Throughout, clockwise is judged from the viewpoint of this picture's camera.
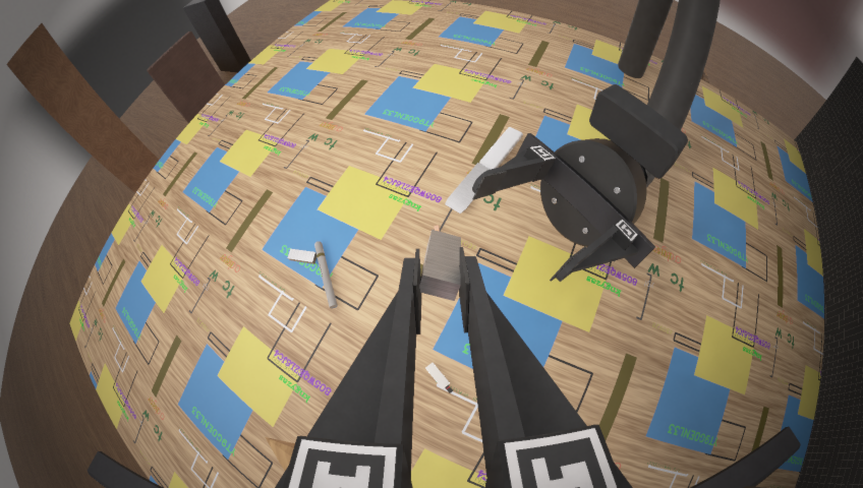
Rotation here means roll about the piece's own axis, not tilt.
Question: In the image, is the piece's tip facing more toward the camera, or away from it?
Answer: Away

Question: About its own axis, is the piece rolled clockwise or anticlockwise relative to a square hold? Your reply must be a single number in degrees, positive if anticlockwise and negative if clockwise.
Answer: -16

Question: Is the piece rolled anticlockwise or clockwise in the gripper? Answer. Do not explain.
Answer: Clockwise
